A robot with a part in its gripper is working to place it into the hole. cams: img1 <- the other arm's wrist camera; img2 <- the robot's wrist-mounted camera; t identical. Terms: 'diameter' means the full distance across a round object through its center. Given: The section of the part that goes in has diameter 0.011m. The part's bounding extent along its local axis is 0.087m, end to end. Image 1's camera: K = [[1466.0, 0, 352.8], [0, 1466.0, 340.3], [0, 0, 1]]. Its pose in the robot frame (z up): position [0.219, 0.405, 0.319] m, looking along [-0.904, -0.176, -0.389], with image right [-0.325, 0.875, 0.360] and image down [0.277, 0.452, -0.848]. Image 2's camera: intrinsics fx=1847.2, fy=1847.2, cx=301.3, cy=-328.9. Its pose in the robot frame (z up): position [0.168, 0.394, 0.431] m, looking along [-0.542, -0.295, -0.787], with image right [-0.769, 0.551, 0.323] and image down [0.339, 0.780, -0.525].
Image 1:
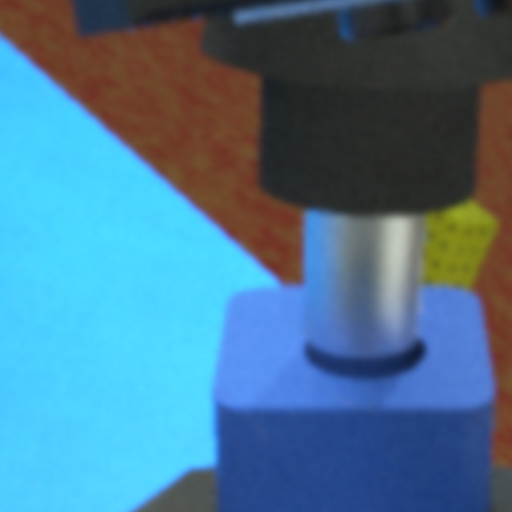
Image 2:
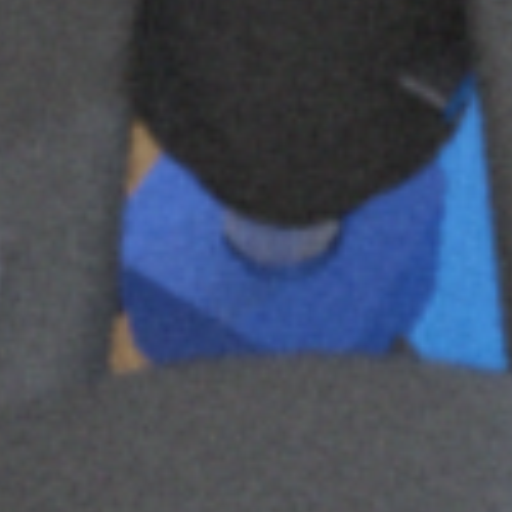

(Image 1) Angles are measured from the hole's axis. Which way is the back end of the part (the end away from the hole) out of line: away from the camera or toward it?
Away from the camera

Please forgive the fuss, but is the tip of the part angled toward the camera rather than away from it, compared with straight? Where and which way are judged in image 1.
Yes

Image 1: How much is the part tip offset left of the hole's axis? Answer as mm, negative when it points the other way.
0

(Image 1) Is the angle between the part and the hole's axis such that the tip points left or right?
left
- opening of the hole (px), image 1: (365, 349)
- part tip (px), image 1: (360, 336)
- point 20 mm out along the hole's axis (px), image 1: (365, 152)
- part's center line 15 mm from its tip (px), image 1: (366, 184)
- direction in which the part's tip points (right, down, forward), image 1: [-0.04, 0.92, 0.39]
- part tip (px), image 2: (279, 213)
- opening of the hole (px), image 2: (283, 222)
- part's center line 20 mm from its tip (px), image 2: (293, 96)
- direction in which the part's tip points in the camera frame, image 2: [-0.07, 0.71, 0.70]
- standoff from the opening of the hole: 1 mm
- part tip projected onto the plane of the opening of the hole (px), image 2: (279, 220)
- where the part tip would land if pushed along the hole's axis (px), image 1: (360, 349)

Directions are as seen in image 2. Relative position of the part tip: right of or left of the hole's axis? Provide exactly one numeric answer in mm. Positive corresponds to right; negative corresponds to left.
0

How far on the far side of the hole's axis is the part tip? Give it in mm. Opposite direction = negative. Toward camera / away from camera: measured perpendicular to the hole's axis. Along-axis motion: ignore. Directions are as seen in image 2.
0
